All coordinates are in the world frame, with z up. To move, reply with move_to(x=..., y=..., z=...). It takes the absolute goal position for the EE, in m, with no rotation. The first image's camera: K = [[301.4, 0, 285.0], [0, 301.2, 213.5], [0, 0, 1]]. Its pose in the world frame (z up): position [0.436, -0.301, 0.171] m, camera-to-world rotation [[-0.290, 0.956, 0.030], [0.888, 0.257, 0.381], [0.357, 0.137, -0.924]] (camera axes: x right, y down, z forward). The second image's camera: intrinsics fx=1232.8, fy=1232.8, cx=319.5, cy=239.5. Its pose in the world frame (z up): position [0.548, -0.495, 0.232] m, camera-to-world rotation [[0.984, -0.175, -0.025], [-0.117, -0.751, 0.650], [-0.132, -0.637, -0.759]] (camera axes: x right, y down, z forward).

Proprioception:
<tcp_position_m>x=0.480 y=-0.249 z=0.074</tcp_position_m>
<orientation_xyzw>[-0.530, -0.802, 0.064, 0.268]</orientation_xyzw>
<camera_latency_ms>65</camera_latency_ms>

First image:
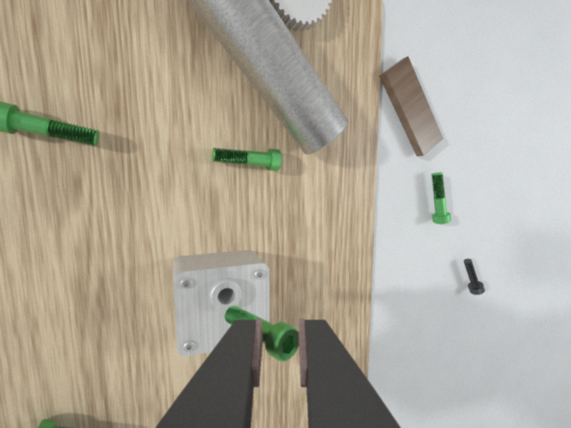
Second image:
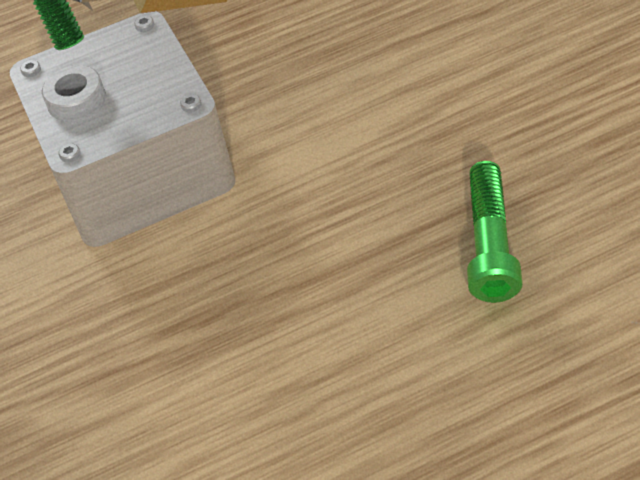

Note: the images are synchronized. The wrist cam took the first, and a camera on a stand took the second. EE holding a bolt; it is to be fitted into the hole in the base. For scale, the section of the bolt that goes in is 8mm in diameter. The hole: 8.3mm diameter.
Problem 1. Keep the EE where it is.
move_to(x=0.480, y=-0.249, z=0.074)
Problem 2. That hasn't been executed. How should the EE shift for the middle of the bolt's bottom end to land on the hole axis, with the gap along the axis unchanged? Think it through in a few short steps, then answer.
Now at x=0.480 y=-0.249 z=0.074
Move by x=-0.003 y=-0.001 z=0.000
x: 0.480 - 0.003 = 0.477
y: -0.249 - 0.001 = -0.250
z: 0.074 + 0.000 = 0.074
So: move_to(x=0.477, y=-0.250, z=0.074)
